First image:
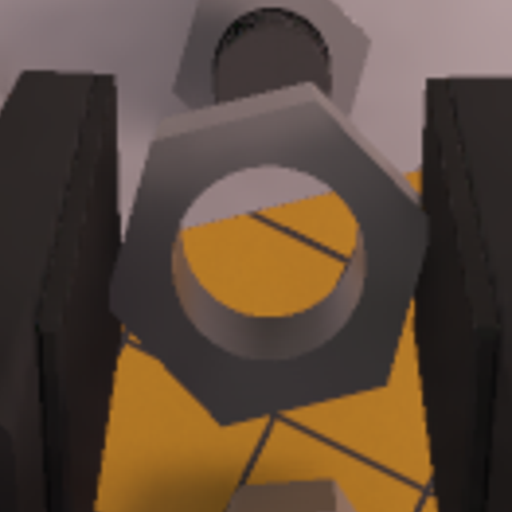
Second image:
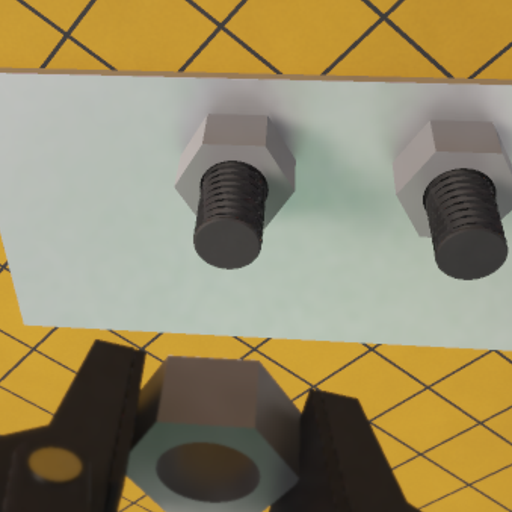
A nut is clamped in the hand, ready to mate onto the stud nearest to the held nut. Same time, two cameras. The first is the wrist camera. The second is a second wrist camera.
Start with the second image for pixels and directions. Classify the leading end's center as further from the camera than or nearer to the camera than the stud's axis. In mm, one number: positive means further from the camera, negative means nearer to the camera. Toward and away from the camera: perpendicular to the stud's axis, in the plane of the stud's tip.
-5.7
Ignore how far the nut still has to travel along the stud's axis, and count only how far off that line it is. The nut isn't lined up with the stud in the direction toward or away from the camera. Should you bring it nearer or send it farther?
Farther
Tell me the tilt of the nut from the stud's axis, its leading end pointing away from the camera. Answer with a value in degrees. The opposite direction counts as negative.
0
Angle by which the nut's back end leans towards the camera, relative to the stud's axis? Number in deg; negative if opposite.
0
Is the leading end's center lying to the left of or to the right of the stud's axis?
right
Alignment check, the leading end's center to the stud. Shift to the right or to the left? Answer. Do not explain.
left
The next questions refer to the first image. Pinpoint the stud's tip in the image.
(271, 83)
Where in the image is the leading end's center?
(269, 229)
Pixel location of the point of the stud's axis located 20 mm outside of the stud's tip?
(271, 113)
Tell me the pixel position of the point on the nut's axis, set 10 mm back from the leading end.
(269, 262)
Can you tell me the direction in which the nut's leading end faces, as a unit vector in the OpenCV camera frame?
[0.00, 0.02, 1.00]
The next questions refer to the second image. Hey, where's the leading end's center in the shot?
(215, 405)
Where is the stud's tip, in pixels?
(227, 245)
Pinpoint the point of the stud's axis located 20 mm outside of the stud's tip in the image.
(216, 332)
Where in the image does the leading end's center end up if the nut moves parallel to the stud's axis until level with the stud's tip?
(236, 220)
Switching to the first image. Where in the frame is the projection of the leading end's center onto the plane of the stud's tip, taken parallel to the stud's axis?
(270, 143)
